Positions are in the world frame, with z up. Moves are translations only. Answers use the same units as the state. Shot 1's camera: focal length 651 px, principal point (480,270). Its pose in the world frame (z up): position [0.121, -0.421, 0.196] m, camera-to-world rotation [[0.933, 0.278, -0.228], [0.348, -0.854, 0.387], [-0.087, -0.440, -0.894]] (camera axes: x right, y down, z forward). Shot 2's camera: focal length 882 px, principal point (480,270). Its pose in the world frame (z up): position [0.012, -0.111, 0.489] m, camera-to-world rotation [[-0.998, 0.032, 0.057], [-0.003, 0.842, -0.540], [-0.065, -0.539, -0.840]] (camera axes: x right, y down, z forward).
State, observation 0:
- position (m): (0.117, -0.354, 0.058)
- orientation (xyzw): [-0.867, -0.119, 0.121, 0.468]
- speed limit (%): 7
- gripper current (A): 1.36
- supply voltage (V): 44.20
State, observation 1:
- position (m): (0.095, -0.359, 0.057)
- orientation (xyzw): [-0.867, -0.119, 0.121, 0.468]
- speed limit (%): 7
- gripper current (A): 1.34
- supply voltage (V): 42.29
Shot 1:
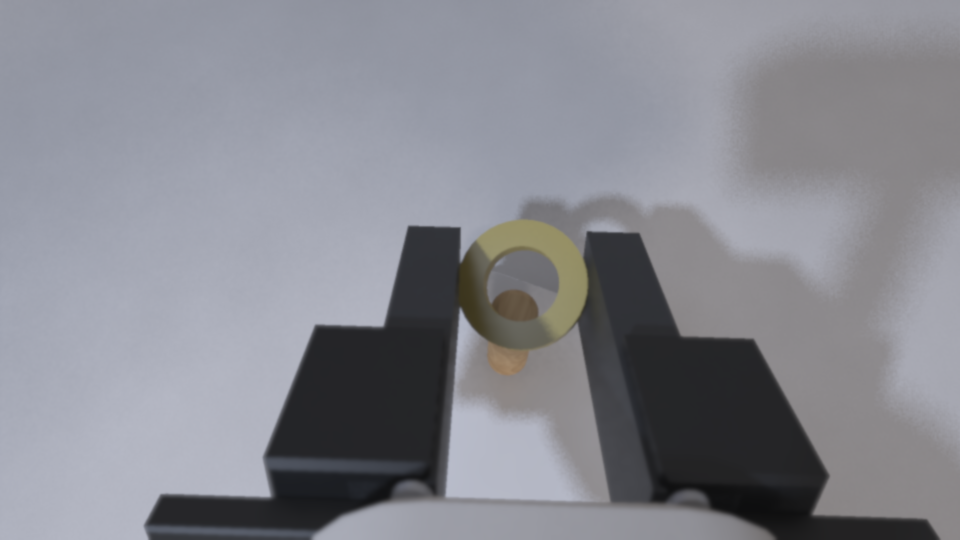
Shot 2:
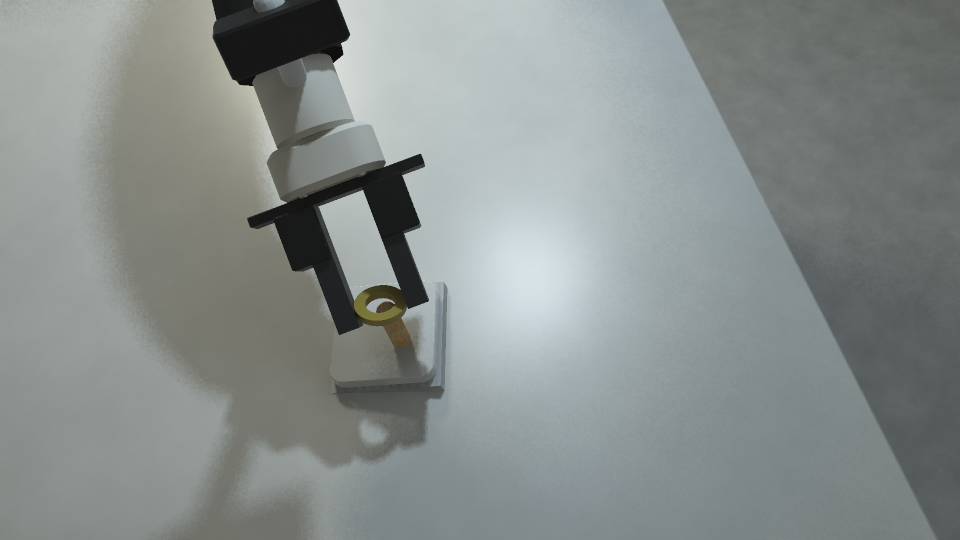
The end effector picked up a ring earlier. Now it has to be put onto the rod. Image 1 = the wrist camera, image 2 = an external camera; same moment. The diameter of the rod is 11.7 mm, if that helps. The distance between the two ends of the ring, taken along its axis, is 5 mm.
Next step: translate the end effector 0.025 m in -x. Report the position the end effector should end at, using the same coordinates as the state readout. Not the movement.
(0.070, -0.359, 0.057)
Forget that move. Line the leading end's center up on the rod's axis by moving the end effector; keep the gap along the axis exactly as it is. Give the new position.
(0.094, -0.363, 0.057)
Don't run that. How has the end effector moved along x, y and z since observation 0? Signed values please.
(-0.022, -0.005, -0.001)
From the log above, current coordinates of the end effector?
(0.095, -0.359, 0.057)
